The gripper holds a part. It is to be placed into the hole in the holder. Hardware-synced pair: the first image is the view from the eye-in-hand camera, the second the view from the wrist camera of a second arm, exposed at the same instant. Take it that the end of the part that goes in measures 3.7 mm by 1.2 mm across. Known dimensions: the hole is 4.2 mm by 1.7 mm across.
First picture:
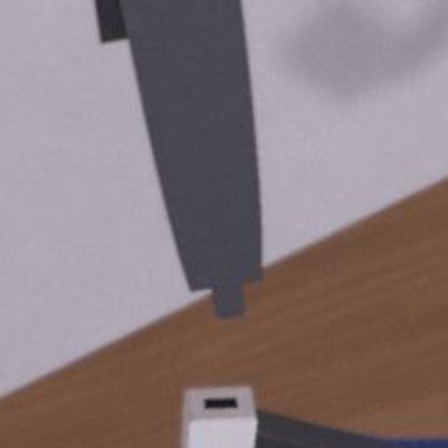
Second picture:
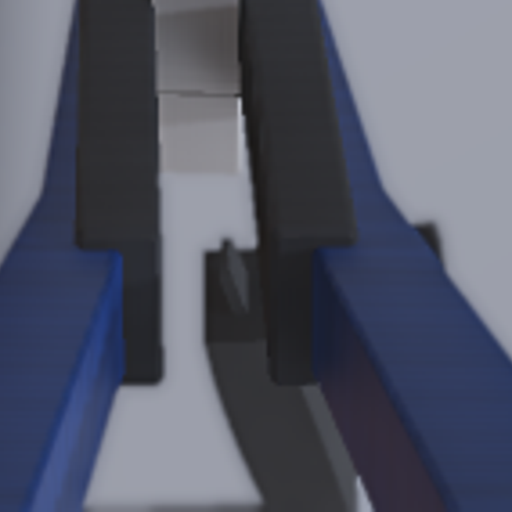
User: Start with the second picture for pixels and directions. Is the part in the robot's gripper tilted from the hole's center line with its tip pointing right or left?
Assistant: left
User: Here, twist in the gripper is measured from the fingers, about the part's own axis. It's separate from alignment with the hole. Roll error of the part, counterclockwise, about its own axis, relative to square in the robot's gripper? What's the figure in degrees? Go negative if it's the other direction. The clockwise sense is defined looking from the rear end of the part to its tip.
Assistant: +5
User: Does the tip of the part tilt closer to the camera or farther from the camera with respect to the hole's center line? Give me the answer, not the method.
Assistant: closer
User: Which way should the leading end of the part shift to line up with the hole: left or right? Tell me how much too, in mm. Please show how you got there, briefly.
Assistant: Tip at (223, 251), hole at (202, 130)
Gap along the axis ≈ 17.1 mm
Pushed straight in, it lands at (220, 131)
Its miss has a component of 18.3 px right
Scale that way ≈ 12.21 px/mm
Offset = 18.3 / 12.21 = 1.5 mm
Final answer: left, 1.5 mm
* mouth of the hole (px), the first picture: (220, 403)
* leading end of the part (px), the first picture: (231, 315)
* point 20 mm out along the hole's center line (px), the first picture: (231, 289)
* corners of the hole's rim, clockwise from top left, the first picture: (204, 399), (235, 397), (237, 407), (205, 408)
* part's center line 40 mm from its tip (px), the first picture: (190, 55)
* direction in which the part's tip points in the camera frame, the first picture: [0.15, 0.52, 0.84]
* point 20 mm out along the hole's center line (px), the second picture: (206, 269)
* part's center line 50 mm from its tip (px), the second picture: (299, 443)
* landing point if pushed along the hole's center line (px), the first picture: (222, 411)
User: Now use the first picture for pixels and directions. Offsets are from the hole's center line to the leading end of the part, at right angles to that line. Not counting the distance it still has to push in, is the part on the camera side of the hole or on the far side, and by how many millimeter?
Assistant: On the camera side, 1.5 mm.
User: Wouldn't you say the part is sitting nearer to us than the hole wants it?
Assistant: Yes
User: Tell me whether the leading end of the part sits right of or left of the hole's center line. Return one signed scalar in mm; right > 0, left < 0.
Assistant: +0.3
